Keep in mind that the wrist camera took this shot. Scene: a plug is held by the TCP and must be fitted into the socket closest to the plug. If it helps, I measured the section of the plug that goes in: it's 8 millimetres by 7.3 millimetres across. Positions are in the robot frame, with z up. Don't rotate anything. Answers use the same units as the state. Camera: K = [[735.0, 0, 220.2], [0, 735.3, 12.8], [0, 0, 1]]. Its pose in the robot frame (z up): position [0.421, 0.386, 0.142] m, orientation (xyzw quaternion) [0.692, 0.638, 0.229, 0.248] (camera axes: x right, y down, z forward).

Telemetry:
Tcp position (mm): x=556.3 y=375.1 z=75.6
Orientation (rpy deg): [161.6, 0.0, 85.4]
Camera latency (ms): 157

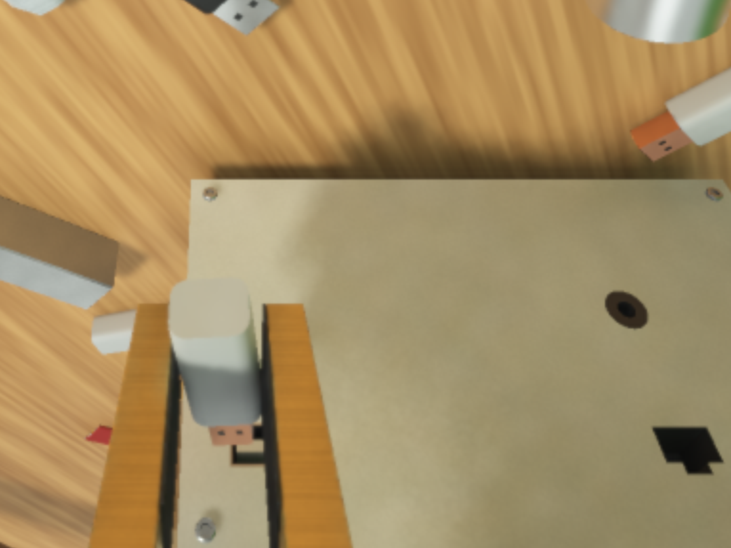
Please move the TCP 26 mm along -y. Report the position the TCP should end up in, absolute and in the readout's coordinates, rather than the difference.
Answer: x=556.3 y=349.1 z=75.6
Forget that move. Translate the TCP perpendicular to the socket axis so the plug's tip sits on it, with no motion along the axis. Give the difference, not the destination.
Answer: x=0.3 y=4.1 z=-1.6
